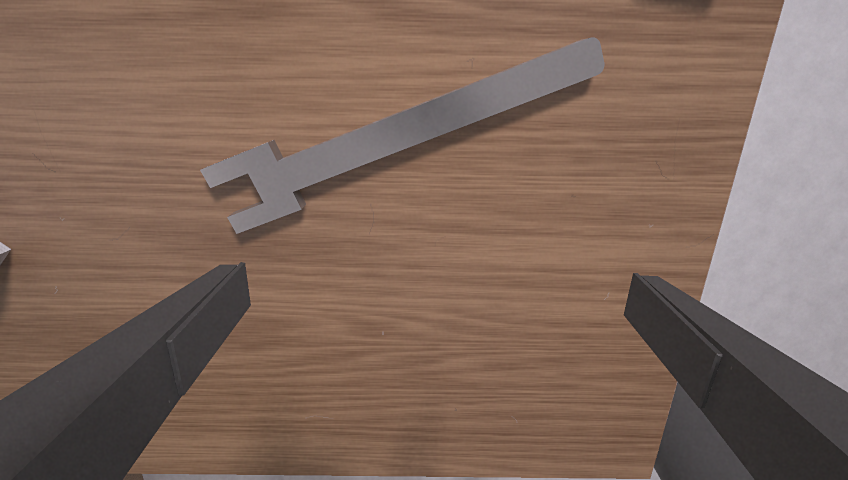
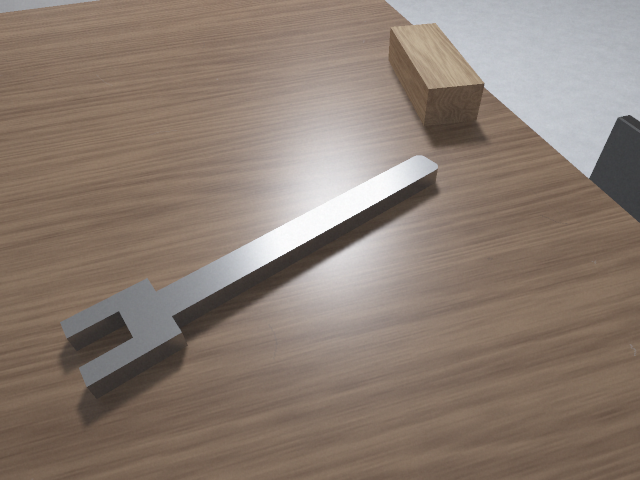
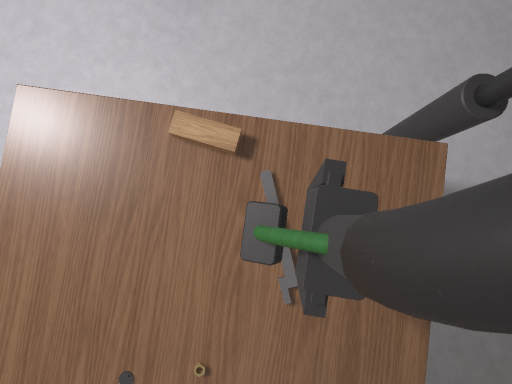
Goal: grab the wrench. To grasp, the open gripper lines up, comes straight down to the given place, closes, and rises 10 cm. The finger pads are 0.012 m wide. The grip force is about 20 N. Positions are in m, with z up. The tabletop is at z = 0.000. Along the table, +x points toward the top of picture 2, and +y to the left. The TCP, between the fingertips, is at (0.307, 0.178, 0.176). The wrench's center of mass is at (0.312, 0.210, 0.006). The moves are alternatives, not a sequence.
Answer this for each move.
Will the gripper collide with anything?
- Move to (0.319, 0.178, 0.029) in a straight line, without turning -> No
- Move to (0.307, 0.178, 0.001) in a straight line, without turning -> Yes
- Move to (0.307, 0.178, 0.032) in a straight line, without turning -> No
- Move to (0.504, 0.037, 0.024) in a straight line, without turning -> Yes
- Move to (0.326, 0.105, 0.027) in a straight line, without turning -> No
